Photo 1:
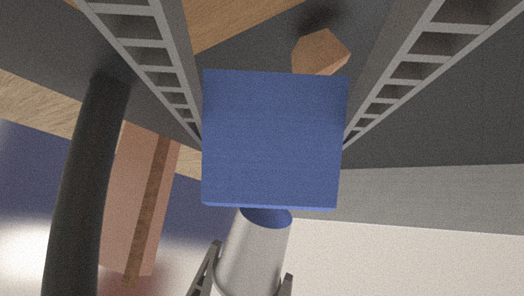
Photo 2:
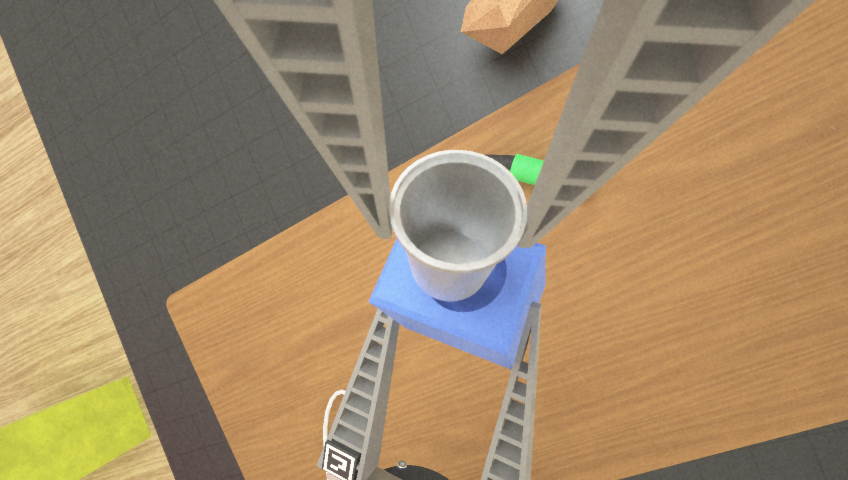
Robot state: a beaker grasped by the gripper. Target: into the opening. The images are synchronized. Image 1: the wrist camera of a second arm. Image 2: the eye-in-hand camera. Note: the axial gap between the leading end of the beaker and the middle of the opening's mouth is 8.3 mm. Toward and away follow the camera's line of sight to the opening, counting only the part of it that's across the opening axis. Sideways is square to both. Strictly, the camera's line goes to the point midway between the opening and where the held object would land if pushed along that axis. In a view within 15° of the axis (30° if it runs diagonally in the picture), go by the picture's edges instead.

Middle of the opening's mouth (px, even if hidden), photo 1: (260, 192)
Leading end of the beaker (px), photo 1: (266, 212)
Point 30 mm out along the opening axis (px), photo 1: (256, 254)
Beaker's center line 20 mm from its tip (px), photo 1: (255, 248)
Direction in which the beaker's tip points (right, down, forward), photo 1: [0.25, -0.92, -0.31]
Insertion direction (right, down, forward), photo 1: [0.05, -0.98, -0.17]
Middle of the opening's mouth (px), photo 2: (464, 271)
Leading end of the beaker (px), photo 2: (449, 264)
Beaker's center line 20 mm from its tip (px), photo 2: (453, 237)
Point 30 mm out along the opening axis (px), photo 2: (447, 238)
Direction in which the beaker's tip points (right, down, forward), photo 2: [-0.01, 0.43, 0.90]
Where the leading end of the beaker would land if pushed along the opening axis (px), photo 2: (454, 272)
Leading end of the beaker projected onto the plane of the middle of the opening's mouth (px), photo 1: (267, 194)
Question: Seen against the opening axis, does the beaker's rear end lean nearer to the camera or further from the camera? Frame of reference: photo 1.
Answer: Further
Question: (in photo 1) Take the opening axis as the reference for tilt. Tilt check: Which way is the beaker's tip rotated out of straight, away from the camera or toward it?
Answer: The tip is rotated 9° toward the camera.
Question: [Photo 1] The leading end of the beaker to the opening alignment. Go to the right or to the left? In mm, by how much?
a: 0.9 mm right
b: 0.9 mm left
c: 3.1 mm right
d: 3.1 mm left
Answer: d
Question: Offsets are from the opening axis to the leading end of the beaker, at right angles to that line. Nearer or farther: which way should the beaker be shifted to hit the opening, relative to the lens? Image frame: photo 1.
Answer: Farther
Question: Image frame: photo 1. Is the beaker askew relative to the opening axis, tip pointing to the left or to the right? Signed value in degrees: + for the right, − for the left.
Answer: 11
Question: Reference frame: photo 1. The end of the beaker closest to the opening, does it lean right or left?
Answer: It leans right.
